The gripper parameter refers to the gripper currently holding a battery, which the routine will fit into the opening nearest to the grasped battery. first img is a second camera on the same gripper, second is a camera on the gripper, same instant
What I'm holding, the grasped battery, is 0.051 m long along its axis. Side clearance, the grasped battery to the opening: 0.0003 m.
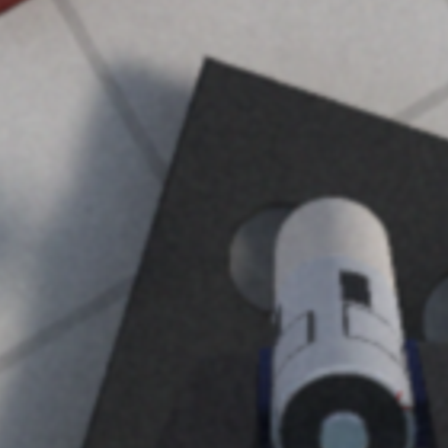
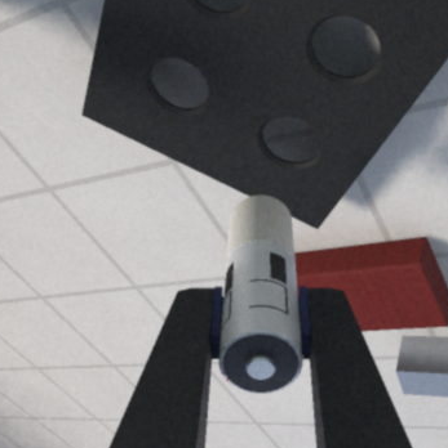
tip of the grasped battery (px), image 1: (331, 249)
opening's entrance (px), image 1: (281, 260)
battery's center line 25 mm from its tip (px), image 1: (336, 329)
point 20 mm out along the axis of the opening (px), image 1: (318, 264)
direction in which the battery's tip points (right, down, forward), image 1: [0.04, -0.29, 0.96]
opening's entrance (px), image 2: (289, 143)
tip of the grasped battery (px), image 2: (260, 222)
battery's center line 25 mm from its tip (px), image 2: (260, 282)
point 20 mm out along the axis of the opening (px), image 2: (268, 199)
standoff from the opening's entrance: 25.6 mm
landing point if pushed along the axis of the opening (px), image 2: (288, 149)
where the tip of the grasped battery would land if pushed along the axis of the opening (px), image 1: (283, 246)
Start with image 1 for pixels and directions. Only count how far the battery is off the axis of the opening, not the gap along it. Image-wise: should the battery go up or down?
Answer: Down
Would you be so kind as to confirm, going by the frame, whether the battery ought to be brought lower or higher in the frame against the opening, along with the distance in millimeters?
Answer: Lower, 2.0 mm
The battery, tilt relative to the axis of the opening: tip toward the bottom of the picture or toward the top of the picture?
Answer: up
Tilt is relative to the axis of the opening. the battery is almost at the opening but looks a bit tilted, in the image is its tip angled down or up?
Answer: its tip is angled up.
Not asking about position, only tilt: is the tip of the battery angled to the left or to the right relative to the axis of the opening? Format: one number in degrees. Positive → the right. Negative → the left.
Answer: 13.4
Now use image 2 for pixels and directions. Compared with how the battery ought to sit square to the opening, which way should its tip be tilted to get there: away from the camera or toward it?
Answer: Toward it
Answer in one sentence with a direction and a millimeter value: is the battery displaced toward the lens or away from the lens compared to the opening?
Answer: It is displaced 2.0 mm away from the lens.
